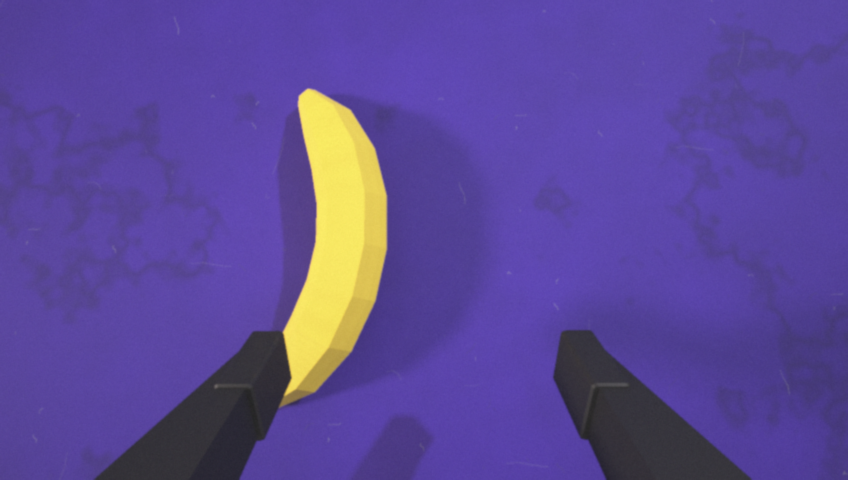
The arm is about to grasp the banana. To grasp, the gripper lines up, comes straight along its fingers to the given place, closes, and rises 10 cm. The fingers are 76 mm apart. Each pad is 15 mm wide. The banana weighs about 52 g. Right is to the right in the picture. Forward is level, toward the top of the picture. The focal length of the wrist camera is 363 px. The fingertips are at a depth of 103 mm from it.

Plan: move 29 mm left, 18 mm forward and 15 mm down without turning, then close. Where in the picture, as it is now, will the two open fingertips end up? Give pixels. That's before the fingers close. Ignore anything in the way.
(221, 290) and (450, 290)

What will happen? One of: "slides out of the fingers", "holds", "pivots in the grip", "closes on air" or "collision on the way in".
closes on air

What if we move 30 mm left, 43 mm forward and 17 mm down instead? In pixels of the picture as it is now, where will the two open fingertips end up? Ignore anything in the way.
(225, 217) and (446, 217)

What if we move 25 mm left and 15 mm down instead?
(229, 347) and (463, 346)

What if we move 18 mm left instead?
(224, 355) and (492, 355)

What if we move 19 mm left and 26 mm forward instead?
(227, 265) and (487, 264)

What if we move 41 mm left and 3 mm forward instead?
(144, 346) and (411, 345)

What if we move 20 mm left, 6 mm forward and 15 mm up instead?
(182, 344) and (494, 343)

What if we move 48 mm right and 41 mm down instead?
(448, 336) and (639, 335)
